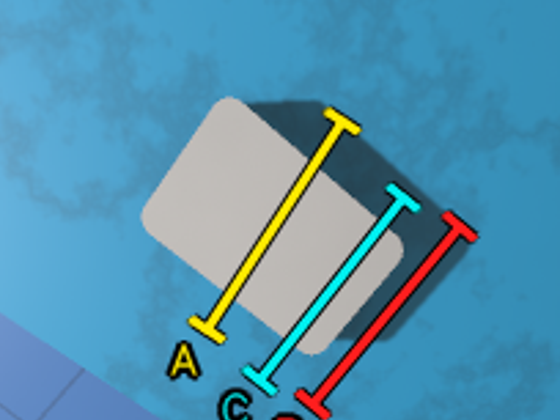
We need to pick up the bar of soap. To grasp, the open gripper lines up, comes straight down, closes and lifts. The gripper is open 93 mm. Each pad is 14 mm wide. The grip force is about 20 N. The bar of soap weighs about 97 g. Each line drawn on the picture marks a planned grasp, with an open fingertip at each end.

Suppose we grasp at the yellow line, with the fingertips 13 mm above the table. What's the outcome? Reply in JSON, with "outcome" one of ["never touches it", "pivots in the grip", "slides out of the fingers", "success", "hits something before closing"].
{"outcome": "success"}
